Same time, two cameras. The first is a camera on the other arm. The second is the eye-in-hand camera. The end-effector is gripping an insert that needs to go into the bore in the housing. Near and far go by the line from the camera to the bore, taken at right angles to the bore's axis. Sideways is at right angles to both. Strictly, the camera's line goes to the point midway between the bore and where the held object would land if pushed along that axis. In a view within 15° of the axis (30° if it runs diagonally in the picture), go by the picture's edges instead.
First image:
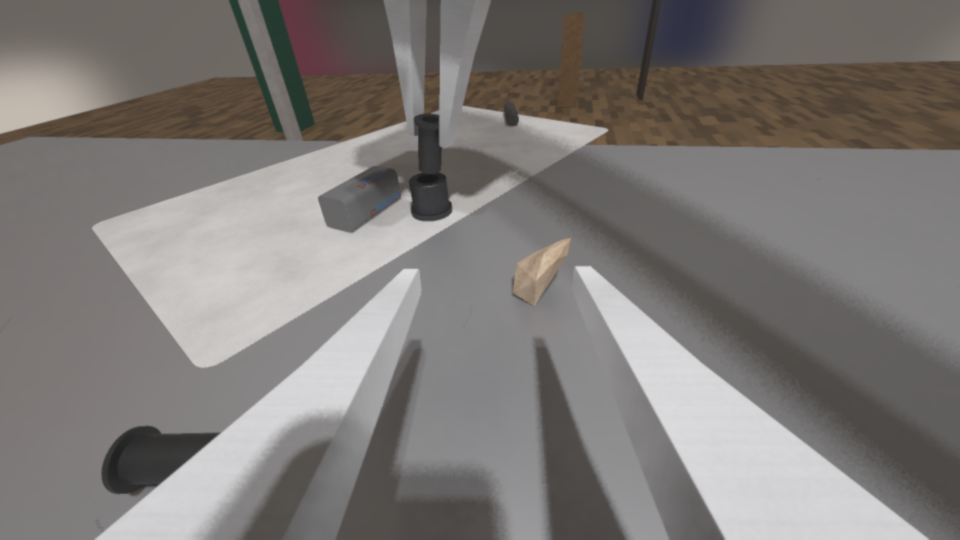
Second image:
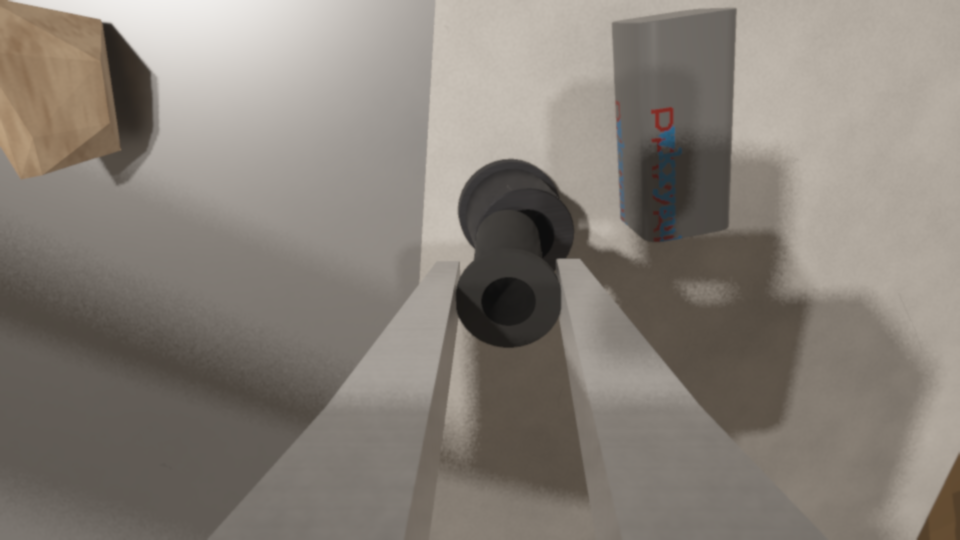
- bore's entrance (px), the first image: (427, 178)
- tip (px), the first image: (429, 168)
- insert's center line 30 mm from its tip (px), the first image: (430, 124)
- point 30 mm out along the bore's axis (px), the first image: (421, 135)
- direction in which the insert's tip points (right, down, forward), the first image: [-0.10, 0.75, 0.66]
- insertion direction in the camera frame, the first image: [0.05, 0.80, 0.59]
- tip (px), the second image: (507, 239)
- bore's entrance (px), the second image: (525, 237)
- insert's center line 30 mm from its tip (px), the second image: (508, 295)
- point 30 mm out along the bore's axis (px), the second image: (554, 285)
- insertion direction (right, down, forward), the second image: [-0.14, -0.38, 0.91]
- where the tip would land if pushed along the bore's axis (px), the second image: (500, 226)
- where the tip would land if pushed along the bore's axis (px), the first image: (431, 182)
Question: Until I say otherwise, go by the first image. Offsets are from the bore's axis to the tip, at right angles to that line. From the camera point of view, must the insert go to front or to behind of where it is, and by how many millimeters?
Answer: To behind, 7.2 mm
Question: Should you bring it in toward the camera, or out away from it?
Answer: Out away from it
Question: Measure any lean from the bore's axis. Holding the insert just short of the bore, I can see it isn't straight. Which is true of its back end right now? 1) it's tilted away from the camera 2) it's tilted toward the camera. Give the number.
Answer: 2
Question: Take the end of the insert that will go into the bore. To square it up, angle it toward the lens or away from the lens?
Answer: Toward the lens
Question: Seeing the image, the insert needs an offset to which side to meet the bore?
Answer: The left
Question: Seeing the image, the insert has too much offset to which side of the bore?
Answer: The right
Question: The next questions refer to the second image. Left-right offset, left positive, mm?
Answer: 4.2 mm
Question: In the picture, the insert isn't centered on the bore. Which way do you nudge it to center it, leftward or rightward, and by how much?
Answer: Rightward, 4.2 mm
